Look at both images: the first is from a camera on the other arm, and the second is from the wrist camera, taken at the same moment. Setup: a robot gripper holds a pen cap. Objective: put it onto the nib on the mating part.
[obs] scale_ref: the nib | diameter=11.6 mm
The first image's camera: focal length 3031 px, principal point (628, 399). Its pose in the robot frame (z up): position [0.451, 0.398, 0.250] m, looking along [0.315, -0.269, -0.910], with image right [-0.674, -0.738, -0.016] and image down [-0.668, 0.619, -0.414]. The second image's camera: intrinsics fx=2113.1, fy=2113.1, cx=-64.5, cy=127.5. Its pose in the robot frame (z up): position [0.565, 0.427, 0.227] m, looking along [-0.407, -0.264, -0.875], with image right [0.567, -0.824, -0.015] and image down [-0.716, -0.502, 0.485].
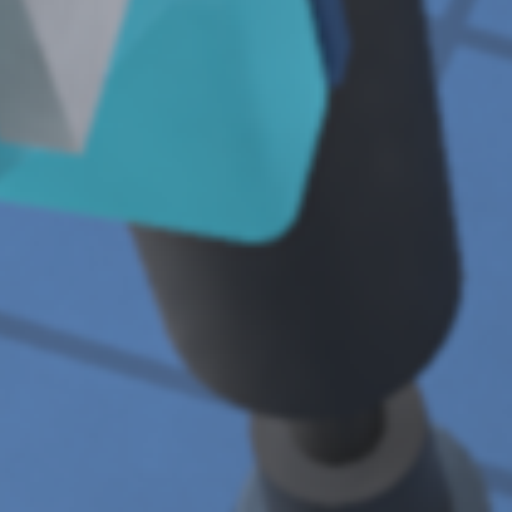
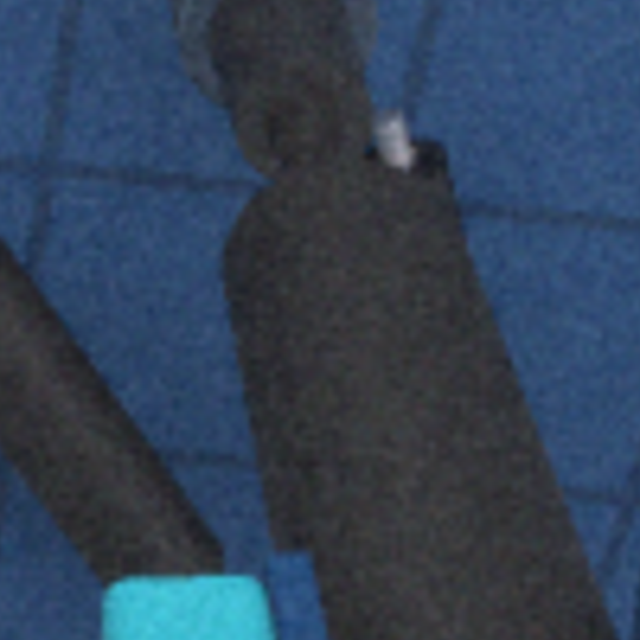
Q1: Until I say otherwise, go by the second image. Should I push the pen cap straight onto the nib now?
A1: Yes. It's lined up and straight, so push it straight on.
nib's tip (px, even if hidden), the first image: (319, 347)
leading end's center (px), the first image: (312, 284)
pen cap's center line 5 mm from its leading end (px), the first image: (301, 240)
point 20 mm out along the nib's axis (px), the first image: (274, 172)
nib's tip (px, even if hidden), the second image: (324, 193)
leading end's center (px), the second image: (341, 259)
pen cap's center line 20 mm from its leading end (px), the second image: (393, 443)
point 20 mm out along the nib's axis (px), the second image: (371, 358)
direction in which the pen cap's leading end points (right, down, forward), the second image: [0.01, -0.48, 0.87]
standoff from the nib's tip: 0.0079 m
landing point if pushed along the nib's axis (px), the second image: (324, 199)
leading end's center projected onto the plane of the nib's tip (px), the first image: (328, 348)
